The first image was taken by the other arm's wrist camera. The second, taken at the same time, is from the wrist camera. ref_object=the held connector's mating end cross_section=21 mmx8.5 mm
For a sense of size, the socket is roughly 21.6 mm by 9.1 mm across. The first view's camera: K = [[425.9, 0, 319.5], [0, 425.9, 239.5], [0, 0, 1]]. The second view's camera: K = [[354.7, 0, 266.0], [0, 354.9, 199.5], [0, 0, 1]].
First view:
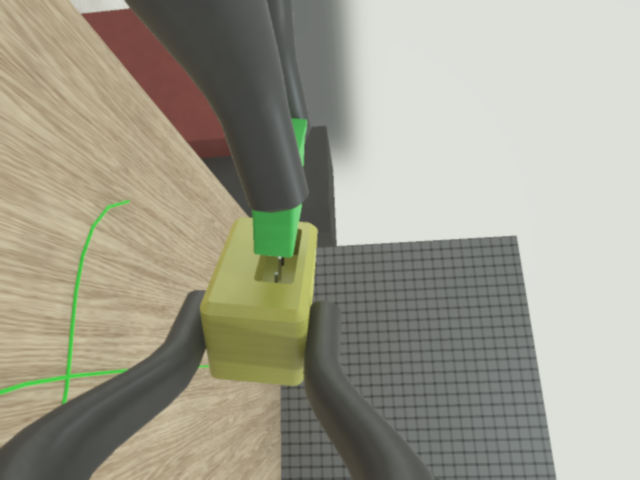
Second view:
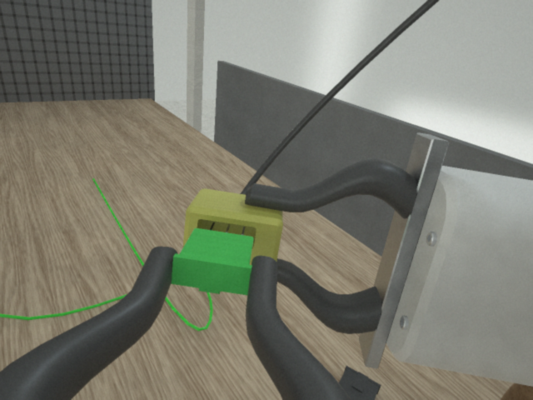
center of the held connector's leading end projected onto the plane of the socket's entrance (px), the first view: [279, 252]
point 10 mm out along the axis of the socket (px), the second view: [221, 246]
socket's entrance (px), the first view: [279, 252]
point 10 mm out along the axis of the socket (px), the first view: [280, 219]
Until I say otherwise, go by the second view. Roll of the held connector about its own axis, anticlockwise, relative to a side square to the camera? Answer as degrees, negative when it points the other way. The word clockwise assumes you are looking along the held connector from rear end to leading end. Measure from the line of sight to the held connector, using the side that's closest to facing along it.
11
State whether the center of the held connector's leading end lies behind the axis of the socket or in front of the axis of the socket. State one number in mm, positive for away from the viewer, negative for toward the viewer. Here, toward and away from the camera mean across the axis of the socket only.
0.2
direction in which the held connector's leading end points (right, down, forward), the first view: [-0.06, 0.80, 0.60]
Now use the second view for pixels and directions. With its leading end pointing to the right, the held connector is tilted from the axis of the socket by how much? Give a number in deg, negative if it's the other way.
0
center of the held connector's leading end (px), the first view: [279, 228]
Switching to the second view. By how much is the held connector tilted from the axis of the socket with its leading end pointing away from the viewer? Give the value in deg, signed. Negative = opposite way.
0
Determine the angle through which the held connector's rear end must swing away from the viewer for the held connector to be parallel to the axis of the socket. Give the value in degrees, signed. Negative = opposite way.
0
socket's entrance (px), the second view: [225, 234]
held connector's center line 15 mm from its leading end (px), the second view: [215, 263]
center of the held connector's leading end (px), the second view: [222, 243]
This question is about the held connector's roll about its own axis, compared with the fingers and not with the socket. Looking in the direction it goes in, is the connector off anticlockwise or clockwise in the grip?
clockwise
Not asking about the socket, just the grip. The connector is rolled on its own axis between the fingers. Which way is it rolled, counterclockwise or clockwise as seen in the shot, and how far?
Clockwise, 4°
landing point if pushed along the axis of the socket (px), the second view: [225, 234]
